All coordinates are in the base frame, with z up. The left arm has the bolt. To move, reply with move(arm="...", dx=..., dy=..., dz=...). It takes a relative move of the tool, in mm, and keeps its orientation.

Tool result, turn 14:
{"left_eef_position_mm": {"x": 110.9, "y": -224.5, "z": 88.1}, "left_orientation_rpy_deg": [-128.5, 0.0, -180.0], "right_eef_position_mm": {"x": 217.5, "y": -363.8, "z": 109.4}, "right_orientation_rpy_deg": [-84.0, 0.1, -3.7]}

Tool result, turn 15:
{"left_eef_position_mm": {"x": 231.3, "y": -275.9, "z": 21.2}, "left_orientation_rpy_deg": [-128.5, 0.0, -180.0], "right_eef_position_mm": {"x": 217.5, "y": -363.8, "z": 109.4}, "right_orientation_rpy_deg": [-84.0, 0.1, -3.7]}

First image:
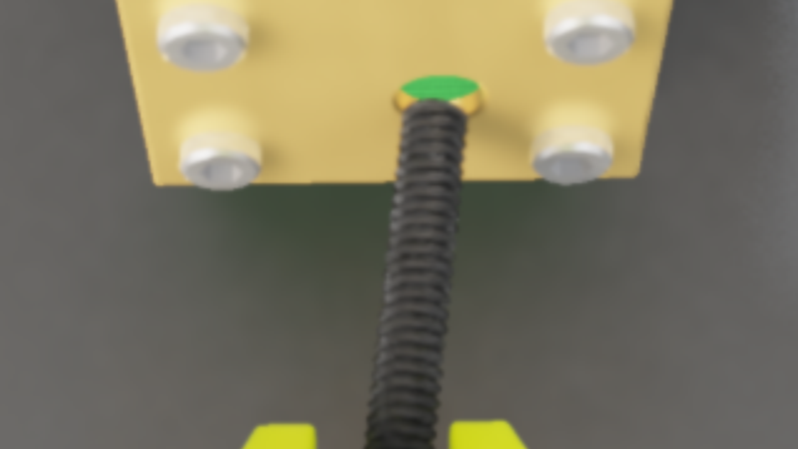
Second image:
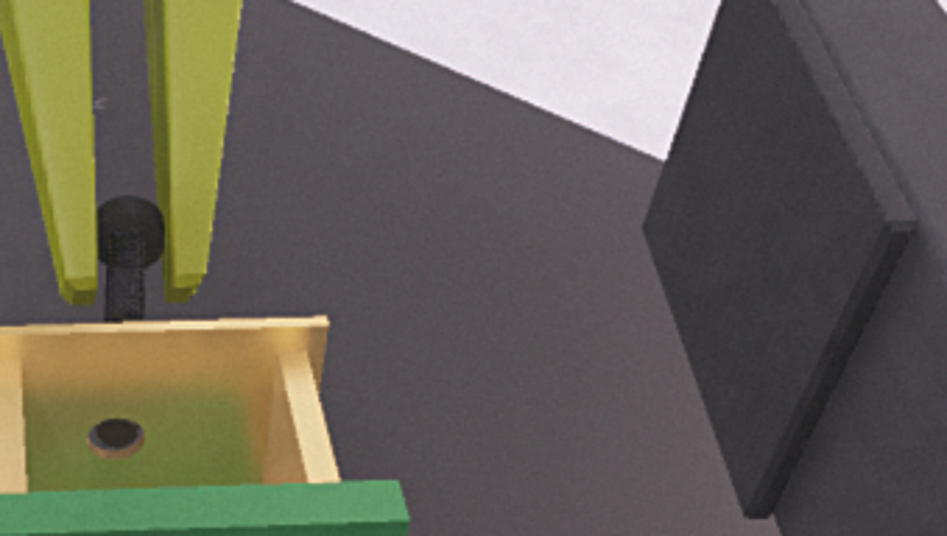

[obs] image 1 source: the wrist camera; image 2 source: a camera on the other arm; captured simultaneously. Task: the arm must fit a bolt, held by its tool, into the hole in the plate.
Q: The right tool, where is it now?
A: {"x": 217.5, "y": -363.8, "z": 109.4}
